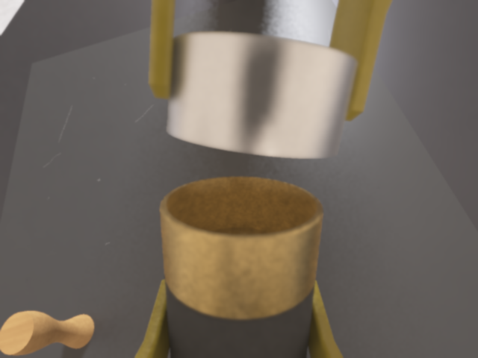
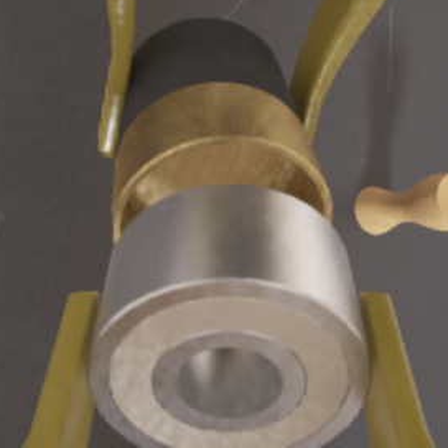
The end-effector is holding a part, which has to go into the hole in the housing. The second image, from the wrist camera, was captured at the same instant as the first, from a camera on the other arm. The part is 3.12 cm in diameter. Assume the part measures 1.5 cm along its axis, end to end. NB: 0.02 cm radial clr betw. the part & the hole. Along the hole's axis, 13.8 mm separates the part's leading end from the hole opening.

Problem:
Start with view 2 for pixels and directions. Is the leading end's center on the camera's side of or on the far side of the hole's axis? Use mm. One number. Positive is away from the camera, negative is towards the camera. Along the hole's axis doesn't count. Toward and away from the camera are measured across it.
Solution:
-4
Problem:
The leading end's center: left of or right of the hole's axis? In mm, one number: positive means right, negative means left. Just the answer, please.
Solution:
0
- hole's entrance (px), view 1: [241, 199]
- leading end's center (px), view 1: [252, 138]
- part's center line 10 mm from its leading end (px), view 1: [259, 83]
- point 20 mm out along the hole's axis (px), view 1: [243, 103]
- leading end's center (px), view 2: [229, 279]
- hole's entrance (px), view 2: [224, 230]
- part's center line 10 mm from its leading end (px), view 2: [229, 345]
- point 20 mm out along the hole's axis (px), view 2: [240, 341]
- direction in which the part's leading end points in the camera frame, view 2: [0.00, -0.45, 0.89]
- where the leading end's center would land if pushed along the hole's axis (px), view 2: [219, 210]
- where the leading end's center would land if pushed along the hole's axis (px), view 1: [250, 206]
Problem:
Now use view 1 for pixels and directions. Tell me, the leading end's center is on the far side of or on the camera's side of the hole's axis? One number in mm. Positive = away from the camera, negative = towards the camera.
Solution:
-4
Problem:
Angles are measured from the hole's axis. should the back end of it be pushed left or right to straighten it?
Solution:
left
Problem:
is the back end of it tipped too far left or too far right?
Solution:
right
